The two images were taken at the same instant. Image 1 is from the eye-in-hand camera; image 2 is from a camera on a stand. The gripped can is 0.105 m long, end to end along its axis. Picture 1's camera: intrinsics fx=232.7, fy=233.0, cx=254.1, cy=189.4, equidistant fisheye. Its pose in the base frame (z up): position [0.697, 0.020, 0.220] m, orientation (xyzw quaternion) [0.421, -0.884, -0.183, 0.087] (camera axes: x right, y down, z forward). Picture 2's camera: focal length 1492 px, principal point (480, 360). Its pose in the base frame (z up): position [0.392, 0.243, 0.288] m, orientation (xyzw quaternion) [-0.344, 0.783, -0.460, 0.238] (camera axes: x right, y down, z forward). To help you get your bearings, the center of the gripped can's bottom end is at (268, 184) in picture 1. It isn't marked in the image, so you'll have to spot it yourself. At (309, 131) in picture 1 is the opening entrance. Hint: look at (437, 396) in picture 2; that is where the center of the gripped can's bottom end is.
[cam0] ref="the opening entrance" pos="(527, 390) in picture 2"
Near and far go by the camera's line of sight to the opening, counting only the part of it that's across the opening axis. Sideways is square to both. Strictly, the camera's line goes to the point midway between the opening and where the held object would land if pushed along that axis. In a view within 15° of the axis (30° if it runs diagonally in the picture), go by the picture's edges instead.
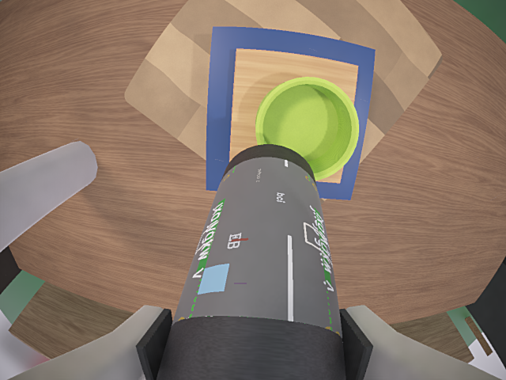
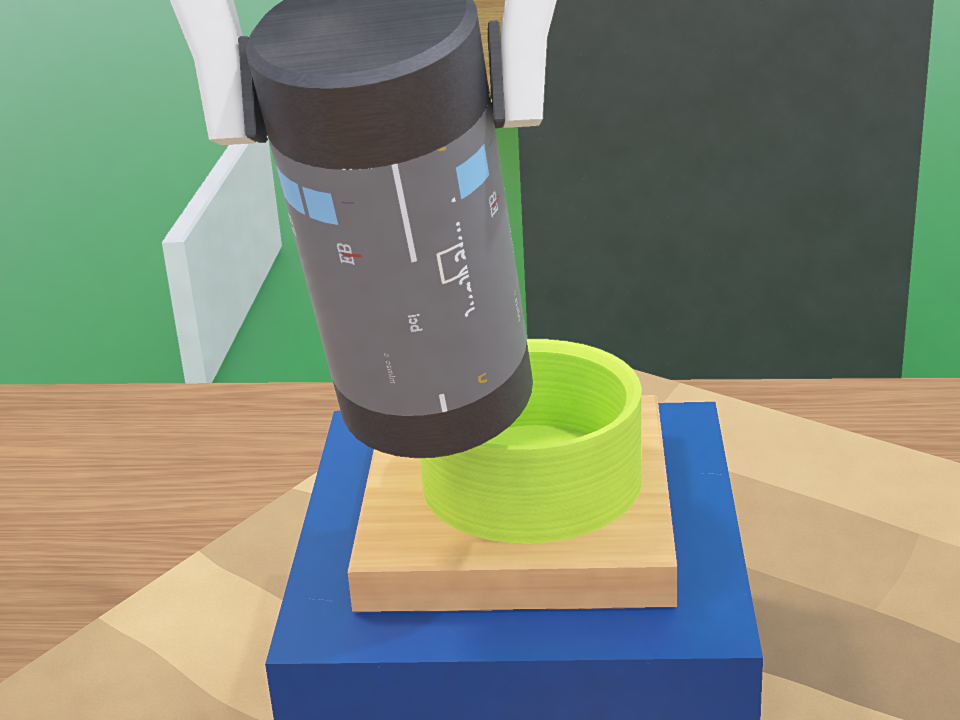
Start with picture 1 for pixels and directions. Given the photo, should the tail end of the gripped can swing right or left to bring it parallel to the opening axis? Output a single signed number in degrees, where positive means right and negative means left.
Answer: 10
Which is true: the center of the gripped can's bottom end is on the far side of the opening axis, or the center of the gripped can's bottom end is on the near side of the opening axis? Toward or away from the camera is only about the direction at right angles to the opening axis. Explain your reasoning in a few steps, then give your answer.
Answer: Picture 1: leading end at (268, 184), opening at (309, 131)
Picture 2: leading end at (437, 396), opening at (527, 390)
Let g be the gap along the axis, d the offset away from picture 1's camera, and s the offset to the right in picture 1
s ≈ -34.3 mm
In picture 1 it looks -1.3 mm out along the axis: 0.28 g + 0.85 d + 0.44 s = -1.3
In picture 2 it looks -0.3 mm out along the axis: 0.88 g - 0.41 d + 0.26 s = -0.3
Solving: g = 15.0 mm, d = 11.3 mm
Answer: far side
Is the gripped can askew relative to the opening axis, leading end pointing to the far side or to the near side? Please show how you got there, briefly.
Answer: Leading end at (268, 184)
50 mm back along its center line: (263, 259)
If it were straight, that would be at (277, 239)
The difference has a component of 14.9 px to the far side
At about 2.28 px/mm, that's 14.9 / 2.28 = 6.5 mm
Its tail end leans asin(6.5 / 50) = 7° that way, so its leading end points to the near side
Answer: near side
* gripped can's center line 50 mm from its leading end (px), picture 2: (404, 235)
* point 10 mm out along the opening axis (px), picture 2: (526, 358)
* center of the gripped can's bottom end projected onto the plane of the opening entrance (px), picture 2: (441, 447)
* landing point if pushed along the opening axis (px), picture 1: (267, 175)
